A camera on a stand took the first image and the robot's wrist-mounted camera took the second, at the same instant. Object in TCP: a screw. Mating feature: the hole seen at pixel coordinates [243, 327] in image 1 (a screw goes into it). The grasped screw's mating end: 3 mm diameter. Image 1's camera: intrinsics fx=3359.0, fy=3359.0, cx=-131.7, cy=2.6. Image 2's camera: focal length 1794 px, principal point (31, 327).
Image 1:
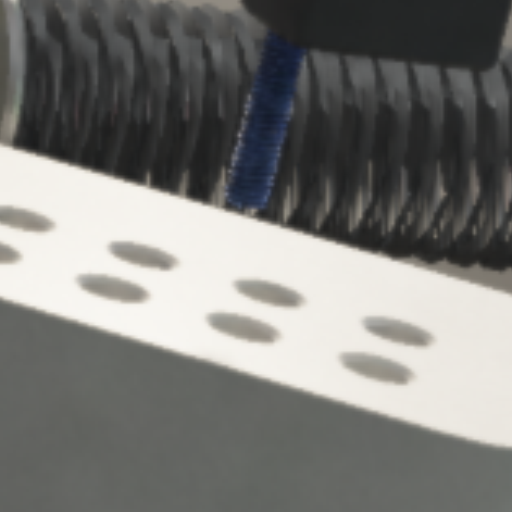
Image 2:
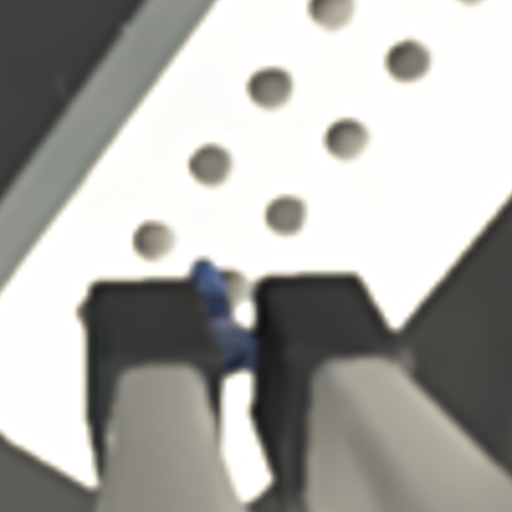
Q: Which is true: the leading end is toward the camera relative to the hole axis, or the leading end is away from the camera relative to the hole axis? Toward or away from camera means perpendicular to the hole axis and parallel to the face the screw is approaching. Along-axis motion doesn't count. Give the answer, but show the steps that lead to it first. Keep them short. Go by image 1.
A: Image 1: leading end at (244, 201), hole at (243, 327)
Image 2: leading end at (202, 268), hole at (151, 241)
Let g be the gap along the axis, d the offset away from image 1's camera, and s the offset to the right in image 1
s ≈ -1.9 mm
In image 1 it looks 8.2 mm out along the axis: 0.95 g + 0.3 d = 8.2
In image 2 it looks 3.7 mm across the axis (right is positive): 0.7 d - 0.72 s = 3.7
Solving: g = 7.6 mm, d = 3.3 mm
Answer: Away

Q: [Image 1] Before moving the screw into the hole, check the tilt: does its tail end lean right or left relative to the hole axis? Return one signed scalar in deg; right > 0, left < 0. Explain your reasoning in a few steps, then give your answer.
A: Leading end at (244, 201)
10 mm back along its center line: (280, 62)
If it were straight, that would be at (279, 61)
The difference has a component of 1.5 px right
At about 15.16 px/mm, that's 1.5 / 15.16 = 0.1 mm
Its tail end leans asin(0.1 / 10) = 1° that way, so its leading end points left
Answer: 1

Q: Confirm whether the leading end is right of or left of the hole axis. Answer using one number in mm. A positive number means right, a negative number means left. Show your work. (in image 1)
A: Leading end at (244, 201), hole at (243, 327)
Gap along the axis ≈ 7.5 mm
Pushed straight in, it lands at (218, 305)
Its miss has a component of 29.2 px left
Scale that way ≈ 15.0 px/mm
Offset = 29.2 / 15.0 = 1.9 mm
Answer: -1.9

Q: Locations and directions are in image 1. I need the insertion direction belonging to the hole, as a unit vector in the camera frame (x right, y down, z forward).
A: [-0.21, 0.95, 0.24]

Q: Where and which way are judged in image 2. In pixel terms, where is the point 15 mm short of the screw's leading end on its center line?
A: (224, 337)

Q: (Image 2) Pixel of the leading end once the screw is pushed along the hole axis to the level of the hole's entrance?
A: (190, 238)

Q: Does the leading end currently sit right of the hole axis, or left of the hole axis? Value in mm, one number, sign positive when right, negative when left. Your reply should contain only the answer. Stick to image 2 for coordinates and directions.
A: 3.7

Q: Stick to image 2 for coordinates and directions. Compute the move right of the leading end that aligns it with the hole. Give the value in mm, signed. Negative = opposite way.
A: -3.7
